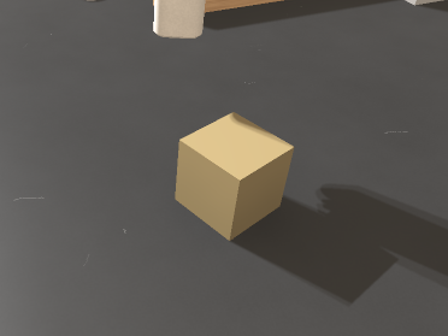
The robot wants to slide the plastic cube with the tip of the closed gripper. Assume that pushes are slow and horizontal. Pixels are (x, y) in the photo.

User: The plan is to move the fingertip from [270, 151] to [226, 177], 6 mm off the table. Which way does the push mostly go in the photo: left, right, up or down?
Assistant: left

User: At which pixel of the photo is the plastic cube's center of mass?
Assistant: [231, 174]

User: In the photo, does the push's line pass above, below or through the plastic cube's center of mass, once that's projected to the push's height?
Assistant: Above it

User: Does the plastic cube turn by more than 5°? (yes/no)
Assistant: yes
